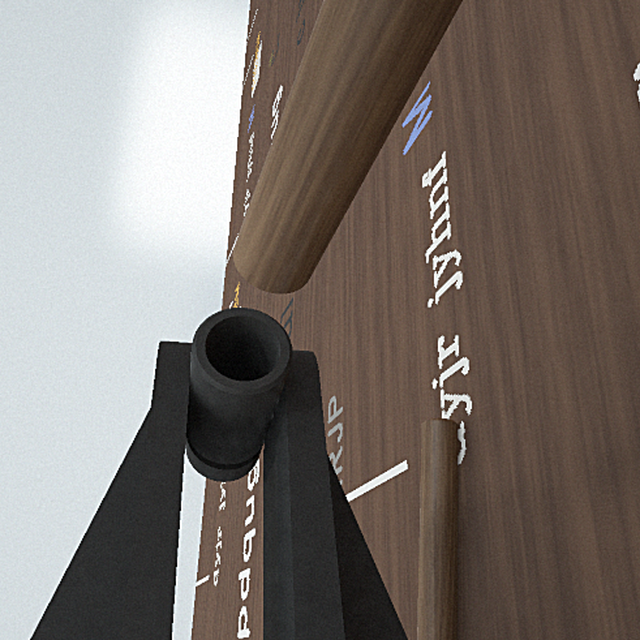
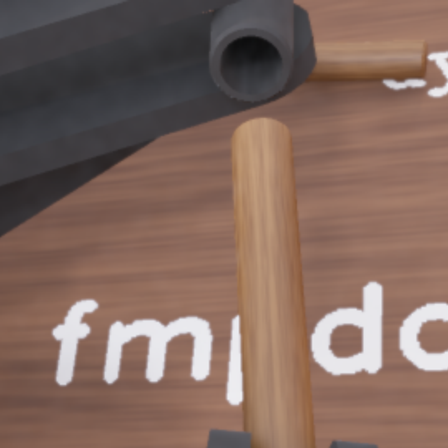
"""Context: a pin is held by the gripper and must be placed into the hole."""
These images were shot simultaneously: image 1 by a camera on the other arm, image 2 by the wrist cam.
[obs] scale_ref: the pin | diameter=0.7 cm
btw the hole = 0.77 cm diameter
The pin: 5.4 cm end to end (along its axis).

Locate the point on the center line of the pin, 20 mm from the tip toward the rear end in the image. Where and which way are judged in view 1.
[367, 51]
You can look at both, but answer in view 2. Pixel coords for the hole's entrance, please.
[251, 66]
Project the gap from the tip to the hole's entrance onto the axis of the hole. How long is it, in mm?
12.0 mm
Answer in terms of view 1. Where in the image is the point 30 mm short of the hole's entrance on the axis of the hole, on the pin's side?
[294, 94]
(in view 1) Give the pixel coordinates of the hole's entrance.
[242, 347]
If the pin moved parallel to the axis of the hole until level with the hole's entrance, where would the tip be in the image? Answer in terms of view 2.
[263, 73]
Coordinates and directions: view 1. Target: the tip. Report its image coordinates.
[270, 264]
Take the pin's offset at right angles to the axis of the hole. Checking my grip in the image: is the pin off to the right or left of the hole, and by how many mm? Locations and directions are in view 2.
Right, 1.5 mm
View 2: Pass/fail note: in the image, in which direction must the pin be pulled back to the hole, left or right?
Left
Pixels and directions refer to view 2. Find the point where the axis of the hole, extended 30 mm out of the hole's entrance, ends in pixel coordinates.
[243, 246]
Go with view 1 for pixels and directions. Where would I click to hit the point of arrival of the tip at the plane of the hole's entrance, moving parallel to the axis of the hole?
[254, 337]
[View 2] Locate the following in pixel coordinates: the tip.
[261, 138]
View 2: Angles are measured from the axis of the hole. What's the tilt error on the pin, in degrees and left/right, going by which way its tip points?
4° left
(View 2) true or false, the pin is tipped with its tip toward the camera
true
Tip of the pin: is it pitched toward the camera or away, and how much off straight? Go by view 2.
Toward, 8°
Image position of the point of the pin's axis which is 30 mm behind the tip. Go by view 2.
[275, 365]
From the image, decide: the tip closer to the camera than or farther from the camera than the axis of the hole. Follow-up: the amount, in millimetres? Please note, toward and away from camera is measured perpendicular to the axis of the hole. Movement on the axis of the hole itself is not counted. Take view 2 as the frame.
farther, 0.8 mm
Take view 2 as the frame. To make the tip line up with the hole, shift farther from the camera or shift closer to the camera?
closer
